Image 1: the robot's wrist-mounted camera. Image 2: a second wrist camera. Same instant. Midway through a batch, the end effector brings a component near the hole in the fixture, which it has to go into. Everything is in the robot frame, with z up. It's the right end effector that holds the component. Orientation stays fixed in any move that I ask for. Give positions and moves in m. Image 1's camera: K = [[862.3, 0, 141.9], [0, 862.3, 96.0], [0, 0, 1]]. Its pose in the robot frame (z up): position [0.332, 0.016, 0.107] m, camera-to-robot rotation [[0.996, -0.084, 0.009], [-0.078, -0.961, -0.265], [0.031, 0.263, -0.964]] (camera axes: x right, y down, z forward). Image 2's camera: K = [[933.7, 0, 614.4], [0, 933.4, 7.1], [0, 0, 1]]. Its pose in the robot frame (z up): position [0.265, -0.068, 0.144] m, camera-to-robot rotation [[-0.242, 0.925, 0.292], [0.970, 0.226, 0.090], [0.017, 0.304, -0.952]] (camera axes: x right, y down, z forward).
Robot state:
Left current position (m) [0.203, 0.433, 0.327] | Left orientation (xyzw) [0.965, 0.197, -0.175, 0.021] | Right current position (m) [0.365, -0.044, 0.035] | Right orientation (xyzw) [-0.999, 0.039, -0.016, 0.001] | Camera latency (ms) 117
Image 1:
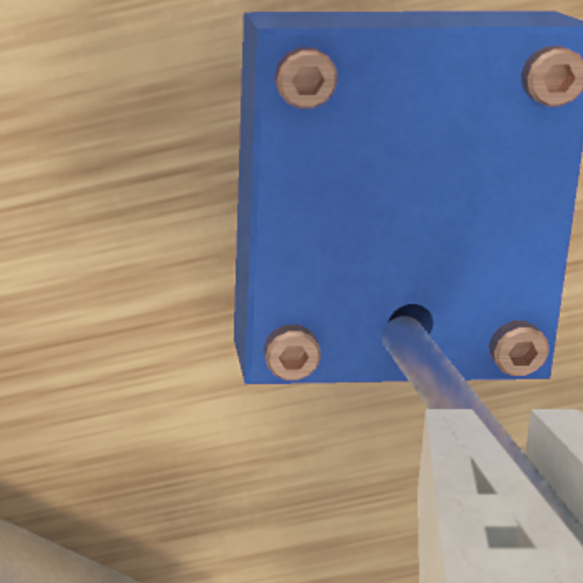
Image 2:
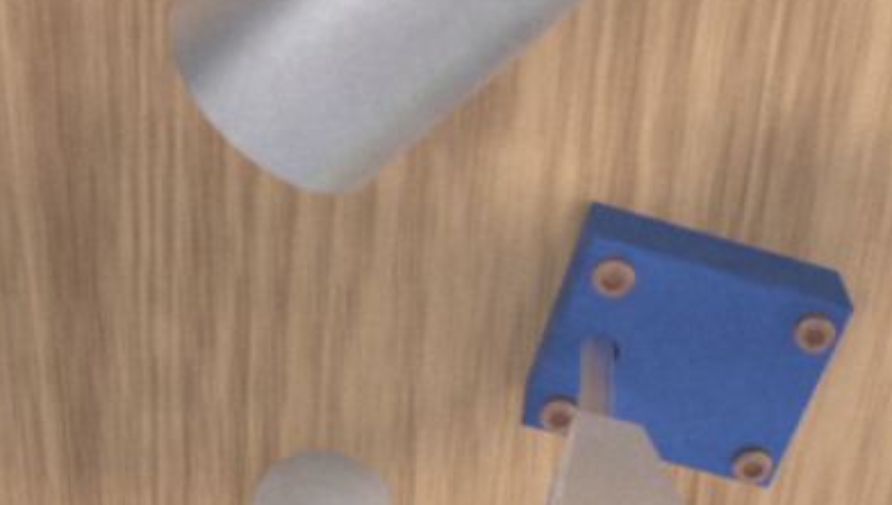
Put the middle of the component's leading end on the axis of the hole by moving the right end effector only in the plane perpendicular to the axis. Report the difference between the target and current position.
[0.001, 0.001, 0.000]
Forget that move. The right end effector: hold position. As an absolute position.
[0.365, -0.044, 0.035]
